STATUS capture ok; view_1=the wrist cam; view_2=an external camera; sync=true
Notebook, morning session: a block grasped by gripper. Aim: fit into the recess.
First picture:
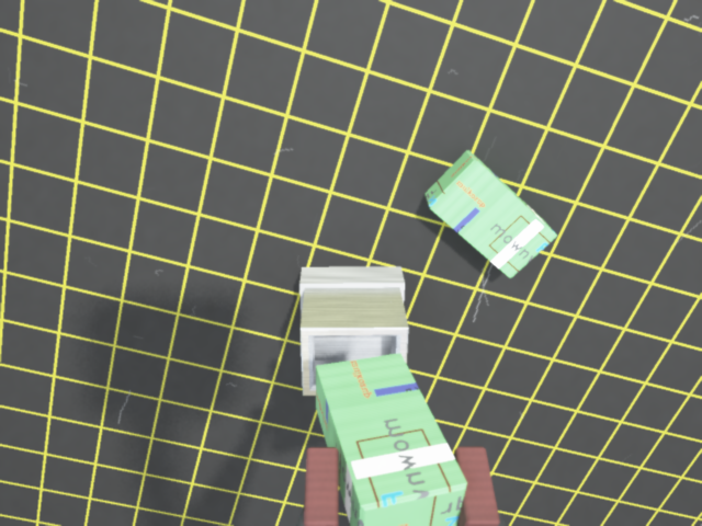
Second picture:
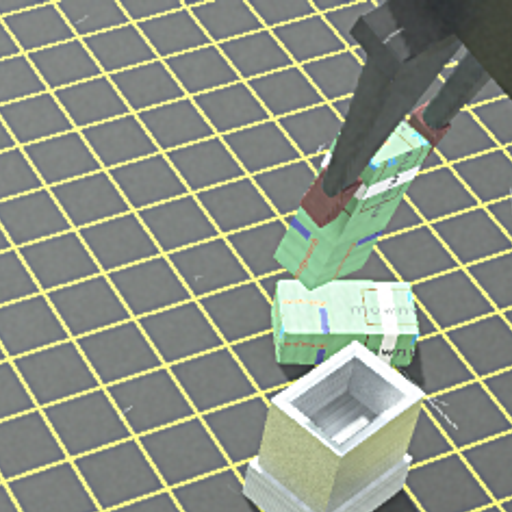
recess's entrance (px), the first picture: (354, 363)
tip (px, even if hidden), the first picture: (357, 378)
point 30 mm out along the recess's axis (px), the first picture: (357, 430)
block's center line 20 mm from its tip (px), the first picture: (382, 441)
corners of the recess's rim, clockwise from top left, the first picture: (311, 338), (397, 337), (394, 386), (313, 387)
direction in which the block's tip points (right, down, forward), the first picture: [-0.26, -0.51, 0.82]
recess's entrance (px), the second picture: (348, 396)
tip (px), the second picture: (316, 264)
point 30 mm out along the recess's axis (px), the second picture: (371, 314)
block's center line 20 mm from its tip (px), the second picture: (351, 201)
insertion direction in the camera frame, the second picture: [-0.02, 0.55, 0.84]
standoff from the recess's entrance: 33 mm
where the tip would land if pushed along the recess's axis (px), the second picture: (295, 355)
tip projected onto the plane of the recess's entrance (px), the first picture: (353, 310)

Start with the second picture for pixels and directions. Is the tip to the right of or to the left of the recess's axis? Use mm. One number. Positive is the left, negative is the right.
16

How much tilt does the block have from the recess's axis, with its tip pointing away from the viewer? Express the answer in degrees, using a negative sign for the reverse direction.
-8

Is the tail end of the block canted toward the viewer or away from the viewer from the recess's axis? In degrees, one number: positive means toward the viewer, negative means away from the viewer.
-8

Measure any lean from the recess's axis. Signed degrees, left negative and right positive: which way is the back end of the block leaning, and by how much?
+13°

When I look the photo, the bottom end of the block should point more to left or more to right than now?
right

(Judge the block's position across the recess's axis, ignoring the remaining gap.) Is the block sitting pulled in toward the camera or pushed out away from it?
Pushed out away from the camera, 10 mm.
